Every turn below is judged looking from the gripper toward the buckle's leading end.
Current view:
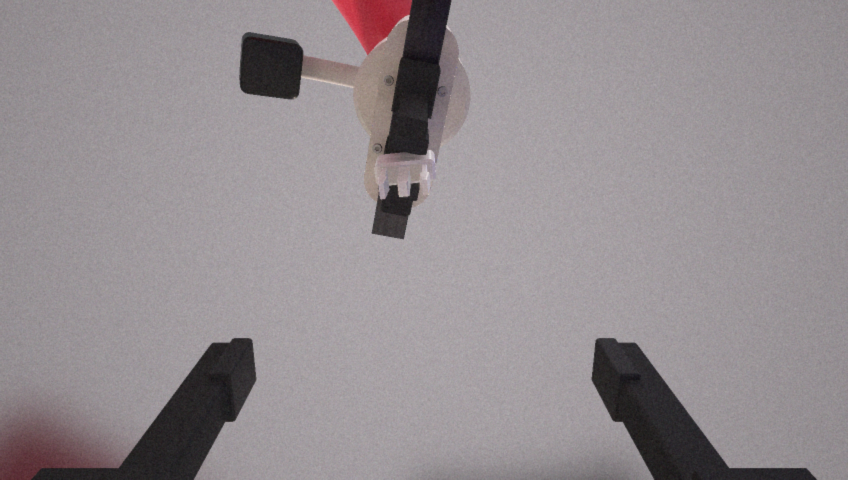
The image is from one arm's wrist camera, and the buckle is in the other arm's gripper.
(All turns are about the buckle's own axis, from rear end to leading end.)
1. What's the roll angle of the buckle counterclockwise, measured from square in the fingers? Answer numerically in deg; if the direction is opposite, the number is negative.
-17
